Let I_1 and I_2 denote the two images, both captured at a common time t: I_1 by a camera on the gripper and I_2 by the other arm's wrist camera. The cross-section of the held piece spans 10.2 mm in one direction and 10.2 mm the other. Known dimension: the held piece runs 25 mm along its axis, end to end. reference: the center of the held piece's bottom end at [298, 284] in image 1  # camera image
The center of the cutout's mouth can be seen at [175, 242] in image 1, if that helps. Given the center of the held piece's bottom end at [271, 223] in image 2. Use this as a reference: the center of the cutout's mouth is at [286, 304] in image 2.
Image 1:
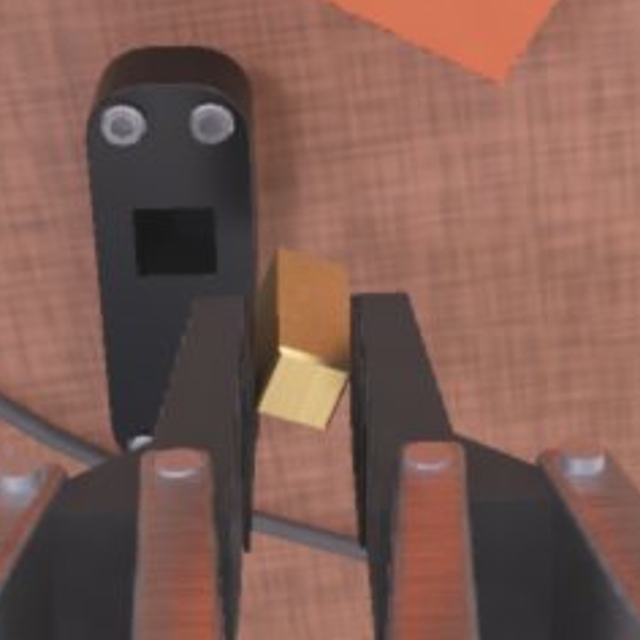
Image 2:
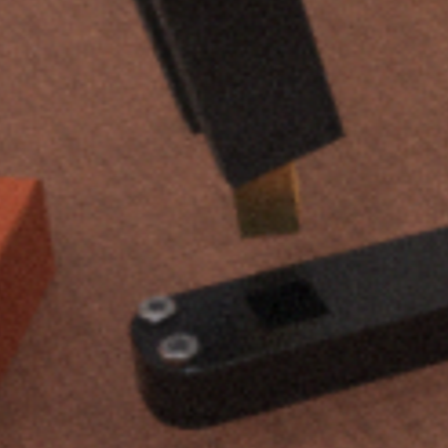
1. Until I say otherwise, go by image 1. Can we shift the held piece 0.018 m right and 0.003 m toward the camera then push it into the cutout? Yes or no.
No. That move goes the wrong way. Tilt the held piece's tail end 5° away from the camera, pivoting on its tip. Roll it 21° counterclockwise, as seen from its tail end. Shift the held piece 0.018 m left and 0.003 m toward the camera. Then slide it straight in.
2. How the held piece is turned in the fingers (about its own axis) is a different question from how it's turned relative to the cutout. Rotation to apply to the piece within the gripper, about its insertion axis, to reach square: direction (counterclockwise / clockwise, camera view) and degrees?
counterclockwise, 21°
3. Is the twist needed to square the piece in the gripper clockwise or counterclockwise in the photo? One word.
counterclockwise
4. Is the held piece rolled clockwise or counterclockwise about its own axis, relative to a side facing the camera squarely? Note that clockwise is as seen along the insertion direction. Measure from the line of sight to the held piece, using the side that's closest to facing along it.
Clockwise
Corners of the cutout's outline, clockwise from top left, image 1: [132, 208], [214, 207], [217, 274], [137, 276]
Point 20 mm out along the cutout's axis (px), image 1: [164, 330]
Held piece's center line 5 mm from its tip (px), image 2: [267, 198]
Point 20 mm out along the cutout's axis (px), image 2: [279, 200]
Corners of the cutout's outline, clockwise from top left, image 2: [241, 294], [306, 278], [332, 313], [265, 331]
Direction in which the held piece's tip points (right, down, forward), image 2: [0.11, 0.85, 0.52]
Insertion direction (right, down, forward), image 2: [0.03, 0.86, 0.51]
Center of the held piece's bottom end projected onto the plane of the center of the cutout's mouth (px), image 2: [273, 247]
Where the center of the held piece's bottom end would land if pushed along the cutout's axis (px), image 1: [298, 263]
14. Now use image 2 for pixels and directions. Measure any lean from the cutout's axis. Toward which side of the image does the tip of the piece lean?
Right
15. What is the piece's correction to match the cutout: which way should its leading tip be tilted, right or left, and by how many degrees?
Left, 5 degrees
